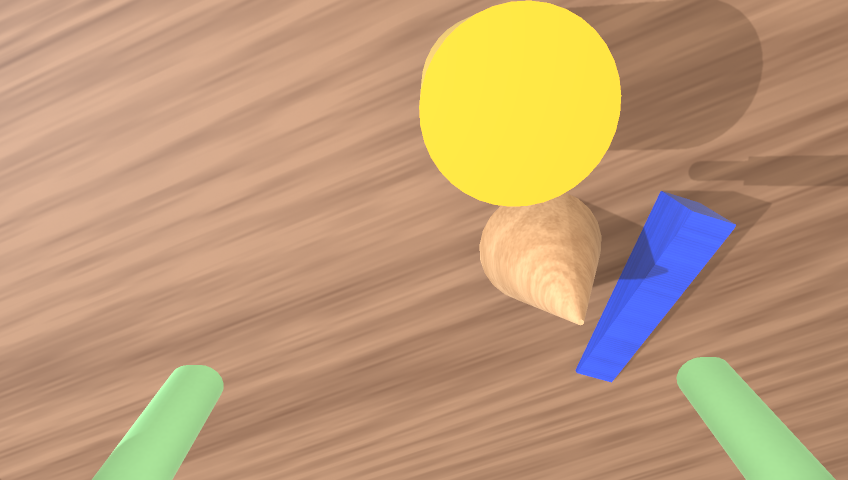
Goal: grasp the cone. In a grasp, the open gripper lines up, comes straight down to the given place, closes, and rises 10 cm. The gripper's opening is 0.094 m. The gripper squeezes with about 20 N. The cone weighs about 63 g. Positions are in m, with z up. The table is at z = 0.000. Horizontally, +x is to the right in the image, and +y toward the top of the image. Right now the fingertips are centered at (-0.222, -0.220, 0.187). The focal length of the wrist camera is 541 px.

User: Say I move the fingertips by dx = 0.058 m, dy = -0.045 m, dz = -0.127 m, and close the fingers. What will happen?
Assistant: It's held firmly, and lifts cleanly.

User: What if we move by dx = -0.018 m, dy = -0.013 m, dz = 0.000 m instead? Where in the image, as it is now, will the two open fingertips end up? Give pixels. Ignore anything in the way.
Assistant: (150, 433) and (584, 427)

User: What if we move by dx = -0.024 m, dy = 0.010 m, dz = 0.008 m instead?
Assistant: (75, 366) and (577, 358)

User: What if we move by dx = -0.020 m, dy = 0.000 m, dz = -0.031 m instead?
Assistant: (189, 312) and (550, 306)

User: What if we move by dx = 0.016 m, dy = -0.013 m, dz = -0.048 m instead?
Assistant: (338, 323) and (654, 318)

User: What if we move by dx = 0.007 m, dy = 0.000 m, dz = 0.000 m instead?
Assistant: (256, 382) and (709, 376)

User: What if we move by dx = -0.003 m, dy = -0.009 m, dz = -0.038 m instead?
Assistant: (262, 328) and (599, 322)

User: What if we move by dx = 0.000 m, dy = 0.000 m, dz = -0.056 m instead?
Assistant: (287, 273) and (596, 267)

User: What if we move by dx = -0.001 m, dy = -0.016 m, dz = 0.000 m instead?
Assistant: (226, 443) and (658, 437)
